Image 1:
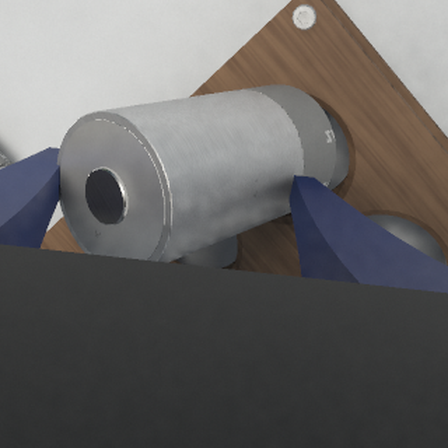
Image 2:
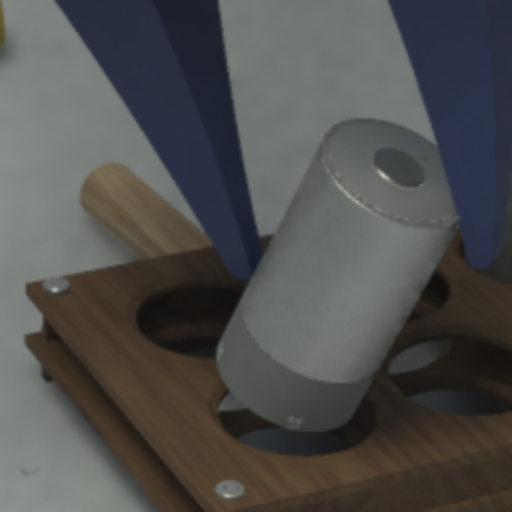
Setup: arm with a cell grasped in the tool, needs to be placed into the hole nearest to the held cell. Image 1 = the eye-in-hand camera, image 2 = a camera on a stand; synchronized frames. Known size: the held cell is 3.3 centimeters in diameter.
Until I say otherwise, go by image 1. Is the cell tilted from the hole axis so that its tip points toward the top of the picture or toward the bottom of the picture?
down
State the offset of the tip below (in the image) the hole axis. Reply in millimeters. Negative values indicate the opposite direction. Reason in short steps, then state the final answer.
Tip at (280, 148), hole at (284, 159)
Gap along the axis ≈ 11.2 mm
Pushed straight in, it lands at (289, 137)
Its miss has a component of 22.3 px toward the top of the picture
Scale that way ≈ 3.48 px/mm
Offset = 22.3 / 3.48 = 6.4 mm
Answer: -6.4
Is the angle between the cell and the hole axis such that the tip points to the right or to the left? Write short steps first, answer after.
Tip at (280, 148)
50 mm back along its center line: (147, 185)
If it were straight, that would be at (223, 216)
The difference has a component of 81.7 px to the left
At about 4.66 px/mm, that's 81.7 / 4.66 = 17.5 mm
Its back end leans asin(17.5 / 50) = 20° that way, so its tip points to the right
Answer: right
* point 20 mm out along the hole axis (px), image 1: (267, 181)
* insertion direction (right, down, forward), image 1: [0.33, -0.37, 0.87]
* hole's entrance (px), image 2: (297, 407)
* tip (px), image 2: (286, 377)
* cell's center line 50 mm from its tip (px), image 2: (376, 210)
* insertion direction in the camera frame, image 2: [-0.06, 0.82, 0.57]
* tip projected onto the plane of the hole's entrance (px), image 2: (284, 420)
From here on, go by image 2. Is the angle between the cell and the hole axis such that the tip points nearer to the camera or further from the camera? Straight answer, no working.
further
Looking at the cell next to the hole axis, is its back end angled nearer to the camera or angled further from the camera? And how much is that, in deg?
nearer, 9°
